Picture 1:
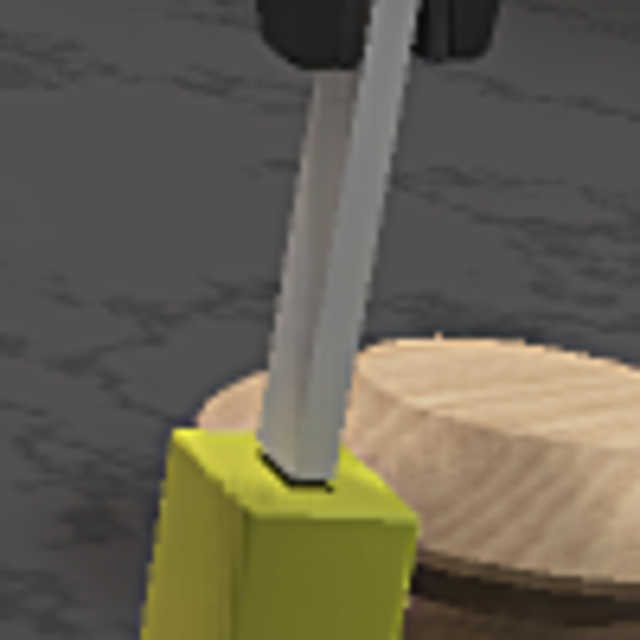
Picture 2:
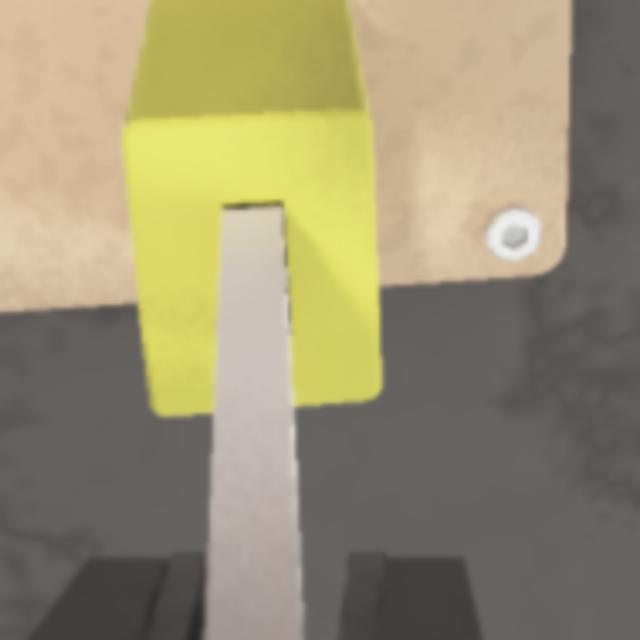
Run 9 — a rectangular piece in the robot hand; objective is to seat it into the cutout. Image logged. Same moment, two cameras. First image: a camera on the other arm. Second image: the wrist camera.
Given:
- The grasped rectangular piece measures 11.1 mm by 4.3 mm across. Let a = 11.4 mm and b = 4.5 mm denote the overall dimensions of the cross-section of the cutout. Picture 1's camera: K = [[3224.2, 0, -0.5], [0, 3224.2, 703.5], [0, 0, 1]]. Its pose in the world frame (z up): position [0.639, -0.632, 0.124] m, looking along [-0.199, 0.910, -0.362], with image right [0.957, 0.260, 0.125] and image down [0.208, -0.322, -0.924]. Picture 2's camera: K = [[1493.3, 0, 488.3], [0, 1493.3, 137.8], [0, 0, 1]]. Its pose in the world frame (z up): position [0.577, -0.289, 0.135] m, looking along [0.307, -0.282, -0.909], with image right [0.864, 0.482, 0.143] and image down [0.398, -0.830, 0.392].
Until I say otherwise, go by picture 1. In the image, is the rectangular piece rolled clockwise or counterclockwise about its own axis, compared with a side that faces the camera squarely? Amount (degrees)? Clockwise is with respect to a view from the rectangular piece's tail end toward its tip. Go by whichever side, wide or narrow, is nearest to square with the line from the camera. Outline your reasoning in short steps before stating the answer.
Across its tip, its midline runs from (273, 459) to (315, 461)
Square to the camera, that would run from (272, 456) to (316, 463)
So it's rolled about 22° counterclockwise
Answer: counterclockwise, 22 degrees
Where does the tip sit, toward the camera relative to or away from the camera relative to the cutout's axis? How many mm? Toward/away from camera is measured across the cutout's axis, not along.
0.0 mm
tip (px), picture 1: (294, 460)
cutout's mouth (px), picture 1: (293, 471)
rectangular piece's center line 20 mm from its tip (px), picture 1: (329, 256)
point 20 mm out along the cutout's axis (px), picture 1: (327, 267)
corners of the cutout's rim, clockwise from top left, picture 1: (253, 451), (296, 453), (335, 491), (290, 489)
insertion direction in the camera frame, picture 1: [-0.13, 0.92, 0.36]
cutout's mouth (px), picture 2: (257, 270)
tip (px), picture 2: (256, 276)
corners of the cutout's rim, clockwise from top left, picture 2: (221, 203), (284, 199), (292, 334), (232, 339)
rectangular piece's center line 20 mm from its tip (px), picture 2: (257, 433)
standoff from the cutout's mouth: 1.1 mm
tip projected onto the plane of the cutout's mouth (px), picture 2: (256, 270)
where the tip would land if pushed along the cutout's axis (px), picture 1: (292, 471)
